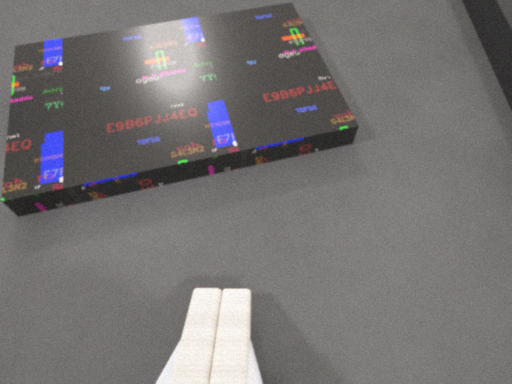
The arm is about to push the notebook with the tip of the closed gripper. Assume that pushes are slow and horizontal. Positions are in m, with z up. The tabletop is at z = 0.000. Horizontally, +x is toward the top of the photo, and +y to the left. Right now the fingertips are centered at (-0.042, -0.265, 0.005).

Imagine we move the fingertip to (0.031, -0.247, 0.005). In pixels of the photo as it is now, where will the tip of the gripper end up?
(187, 121)

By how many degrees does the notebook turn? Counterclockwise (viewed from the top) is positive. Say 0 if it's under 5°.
0

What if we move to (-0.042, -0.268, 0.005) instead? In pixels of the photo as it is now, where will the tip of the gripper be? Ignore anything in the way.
(231, 300)

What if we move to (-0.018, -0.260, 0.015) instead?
(207, 216)

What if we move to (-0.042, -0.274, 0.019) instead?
(251, 286)

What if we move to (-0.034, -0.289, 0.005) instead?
(297, 277)
